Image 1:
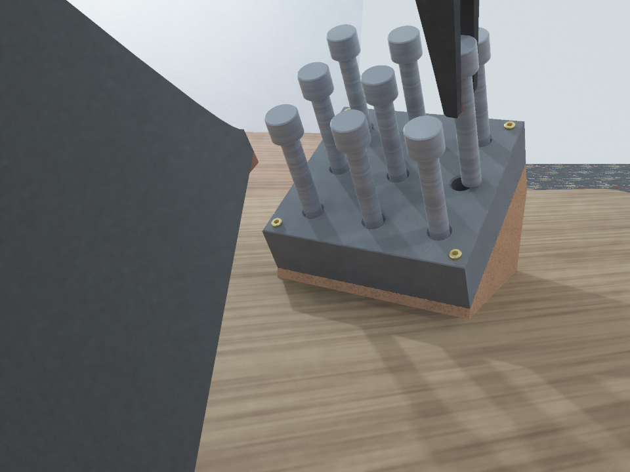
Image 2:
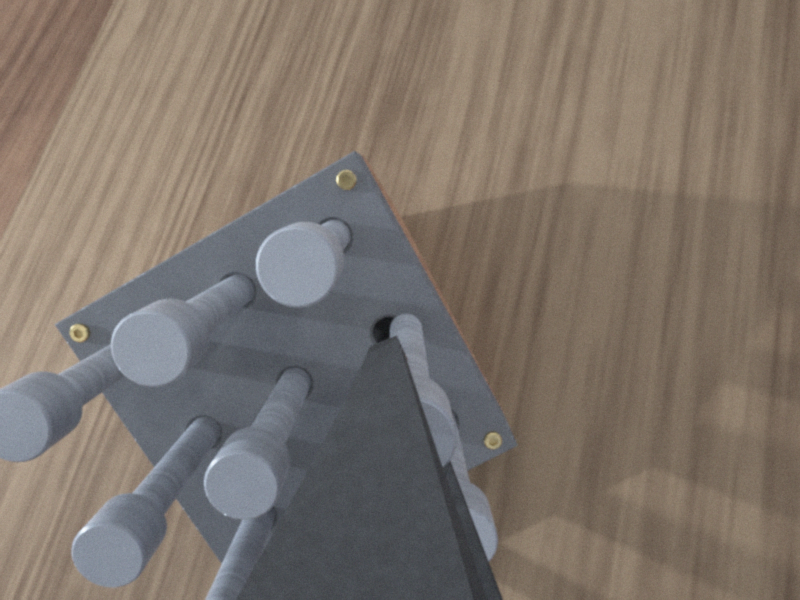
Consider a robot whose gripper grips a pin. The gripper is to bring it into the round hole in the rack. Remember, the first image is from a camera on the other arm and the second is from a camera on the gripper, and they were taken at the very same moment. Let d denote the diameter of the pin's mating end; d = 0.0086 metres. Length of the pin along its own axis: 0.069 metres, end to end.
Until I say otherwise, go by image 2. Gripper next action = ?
Shift the pin 4.7 mm to the left and 1.9 mm toward the bottom of the picture. Then push it straight in.
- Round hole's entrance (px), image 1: [461, 182]
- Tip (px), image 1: [471, 182]
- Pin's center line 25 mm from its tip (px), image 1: [467, 137]
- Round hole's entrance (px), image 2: [388, 333]
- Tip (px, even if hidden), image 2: [406, 328]
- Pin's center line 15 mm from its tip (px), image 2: [406, 343]
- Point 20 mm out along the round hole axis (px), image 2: [387, 354]
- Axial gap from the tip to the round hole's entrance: 1.8 mm
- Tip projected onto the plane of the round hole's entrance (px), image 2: [406, 326]
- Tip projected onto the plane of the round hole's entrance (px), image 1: [472, 185]

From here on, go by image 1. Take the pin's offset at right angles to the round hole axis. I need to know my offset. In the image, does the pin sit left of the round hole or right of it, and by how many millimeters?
Right of it, 4.5 mm

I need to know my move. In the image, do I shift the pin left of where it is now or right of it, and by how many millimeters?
Left of it, 4.5 mm
